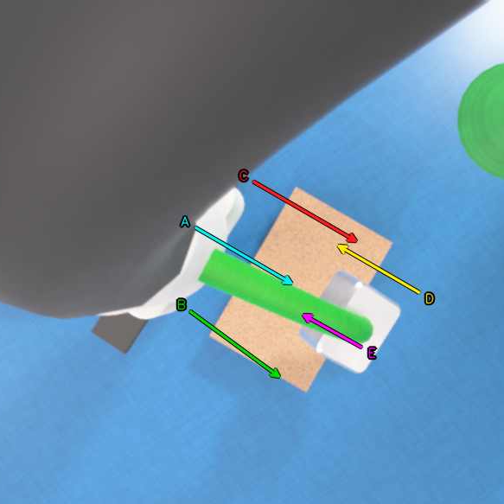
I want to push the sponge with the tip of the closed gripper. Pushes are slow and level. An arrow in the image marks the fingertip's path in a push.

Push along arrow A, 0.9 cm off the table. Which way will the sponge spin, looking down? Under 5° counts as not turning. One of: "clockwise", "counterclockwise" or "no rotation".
no rotation
